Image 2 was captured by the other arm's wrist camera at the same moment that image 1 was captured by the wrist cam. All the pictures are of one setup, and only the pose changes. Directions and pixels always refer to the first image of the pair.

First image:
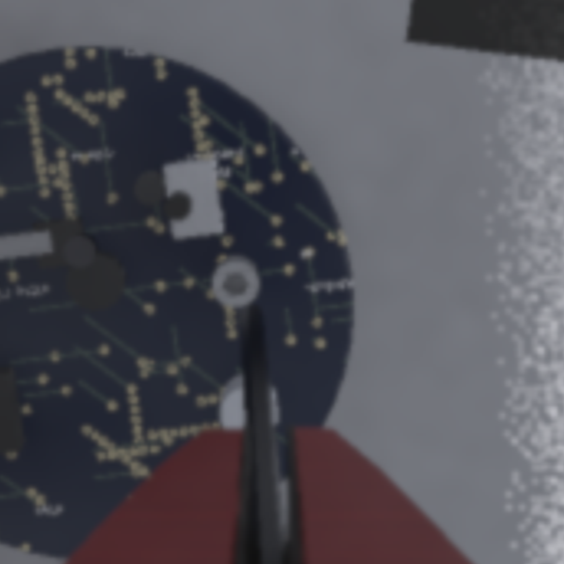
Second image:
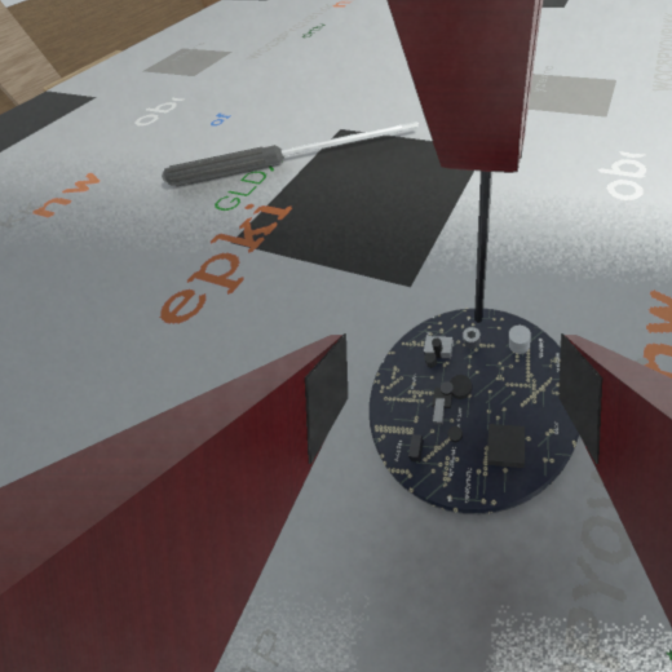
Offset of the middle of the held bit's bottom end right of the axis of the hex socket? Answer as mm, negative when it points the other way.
2

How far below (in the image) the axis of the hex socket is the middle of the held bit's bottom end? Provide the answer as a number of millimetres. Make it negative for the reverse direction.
3

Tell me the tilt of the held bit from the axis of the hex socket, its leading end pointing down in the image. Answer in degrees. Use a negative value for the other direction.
-4.6

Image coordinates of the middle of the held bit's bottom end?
[251, 313]

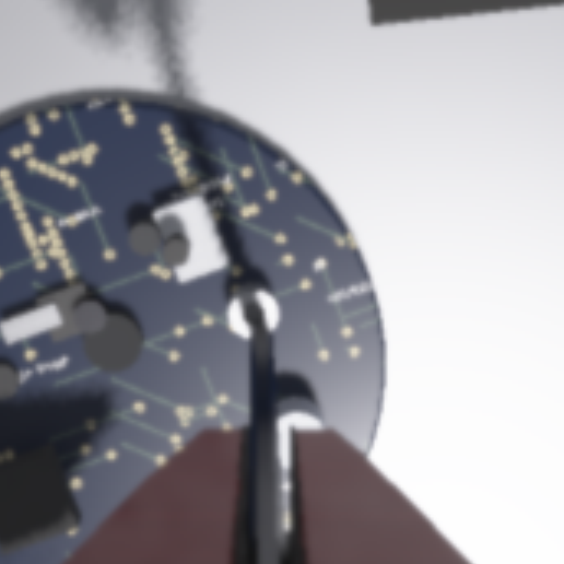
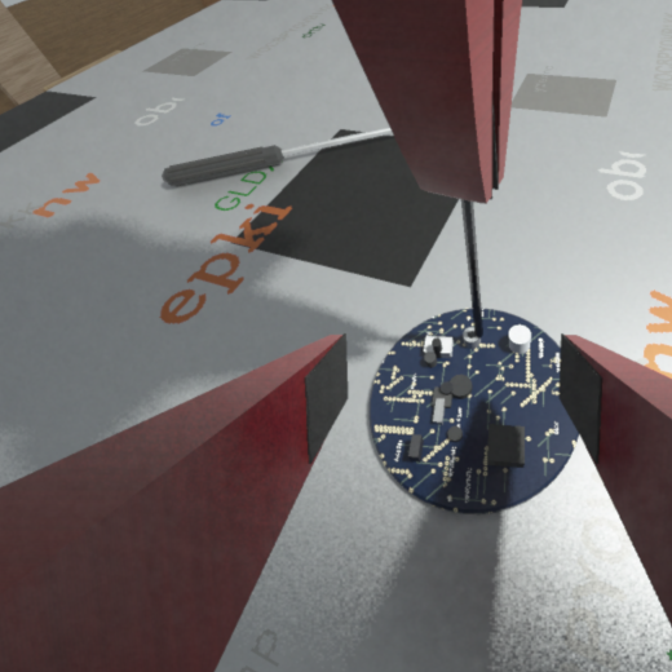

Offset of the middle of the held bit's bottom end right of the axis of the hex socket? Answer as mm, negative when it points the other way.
1

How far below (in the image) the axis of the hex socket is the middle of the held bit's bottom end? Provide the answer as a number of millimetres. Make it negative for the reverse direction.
3

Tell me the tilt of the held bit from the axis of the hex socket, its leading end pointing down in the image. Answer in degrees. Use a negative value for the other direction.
0.0

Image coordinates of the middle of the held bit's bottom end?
[261, 334]
